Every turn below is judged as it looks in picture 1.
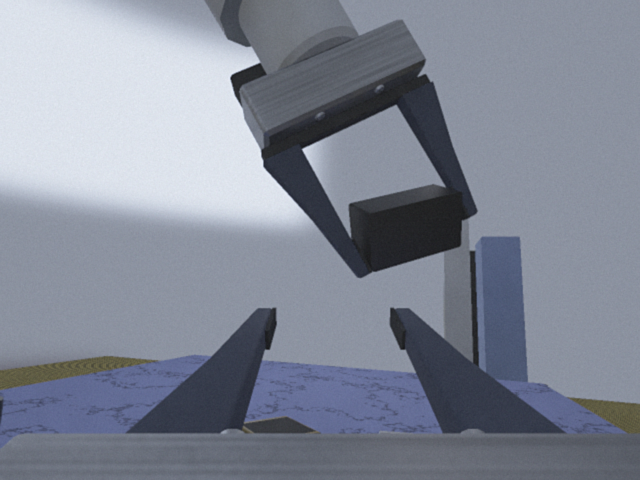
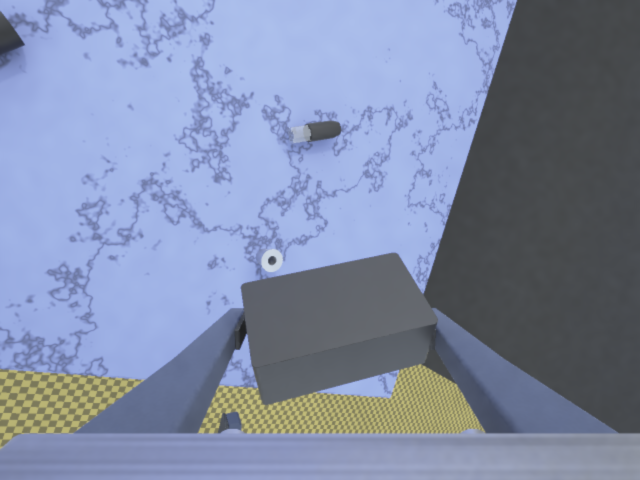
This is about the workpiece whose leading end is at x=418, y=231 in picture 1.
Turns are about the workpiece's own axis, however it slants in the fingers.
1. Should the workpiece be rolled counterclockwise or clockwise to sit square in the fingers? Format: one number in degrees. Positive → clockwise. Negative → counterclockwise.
-15

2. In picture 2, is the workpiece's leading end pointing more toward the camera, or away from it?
away
